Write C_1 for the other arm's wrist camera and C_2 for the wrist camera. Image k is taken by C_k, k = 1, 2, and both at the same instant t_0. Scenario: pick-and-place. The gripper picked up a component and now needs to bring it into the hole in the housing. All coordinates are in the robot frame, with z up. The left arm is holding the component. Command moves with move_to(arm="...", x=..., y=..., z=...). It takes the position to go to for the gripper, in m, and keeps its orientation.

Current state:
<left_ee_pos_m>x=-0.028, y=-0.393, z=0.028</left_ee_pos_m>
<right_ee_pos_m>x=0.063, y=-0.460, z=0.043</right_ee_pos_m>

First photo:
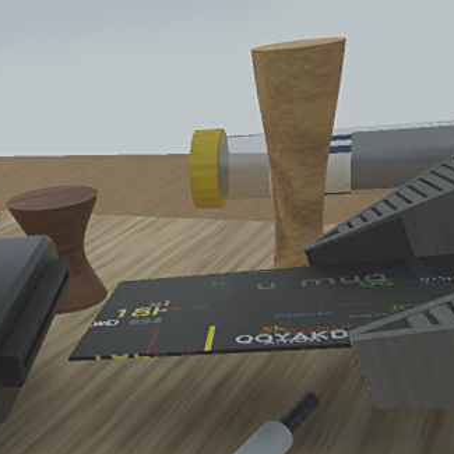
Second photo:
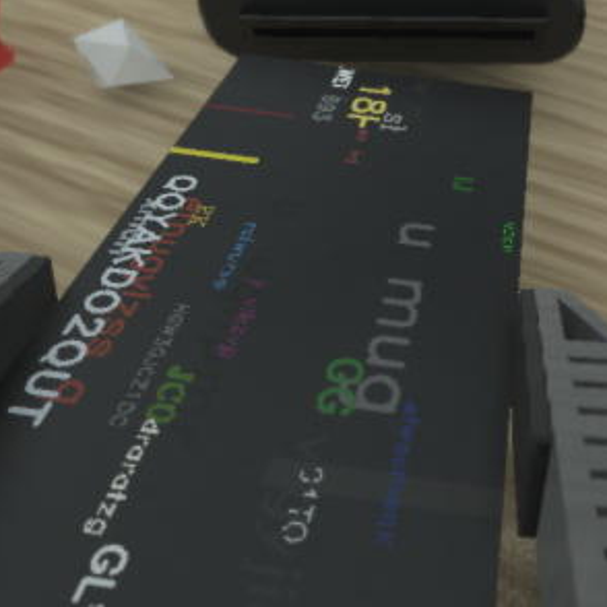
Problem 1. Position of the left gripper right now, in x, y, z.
x=-0.028, y=-0.393, z=0.028
